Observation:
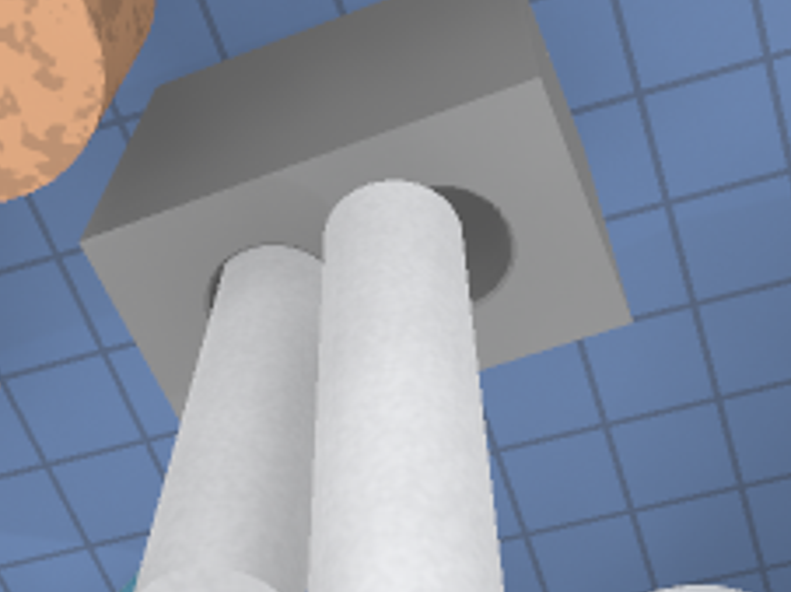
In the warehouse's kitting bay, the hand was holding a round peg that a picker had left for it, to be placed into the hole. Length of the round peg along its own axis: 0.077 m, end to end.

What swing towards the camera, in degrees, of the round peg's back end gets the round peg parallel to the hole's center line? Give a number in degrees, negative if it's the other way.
+6
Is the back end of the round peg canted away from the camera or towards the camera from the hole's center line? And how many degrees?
6 degrees away
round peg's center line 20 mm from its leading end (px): (398, 390)
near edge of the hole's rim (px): (442, 189)
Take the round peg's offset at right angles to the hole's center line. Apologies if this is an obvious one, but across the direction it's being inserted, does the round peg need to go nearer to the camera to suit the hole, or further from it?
further
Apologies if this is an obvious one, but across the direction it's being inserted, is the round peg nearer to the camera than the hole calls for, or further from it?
nearer
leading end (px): (393, 238)
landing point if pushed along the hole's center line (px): (395, 190)
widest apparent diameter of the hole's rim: 140 px
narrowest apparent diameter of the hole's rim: 122 px
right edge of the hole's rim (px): (511, 252)
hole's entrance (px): (441, 251)
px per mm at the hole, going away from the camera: 8.8
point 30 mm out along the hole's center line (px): (447, 443)
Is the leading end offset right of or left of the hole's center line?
left
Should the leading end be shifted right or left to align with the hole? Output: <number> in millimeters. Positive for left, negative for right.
-4.6
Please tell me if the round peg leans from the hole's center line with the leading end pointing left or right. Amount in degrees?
2 degrees left
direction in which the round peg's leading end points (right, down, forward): [0.00, -0.51, 0.86]
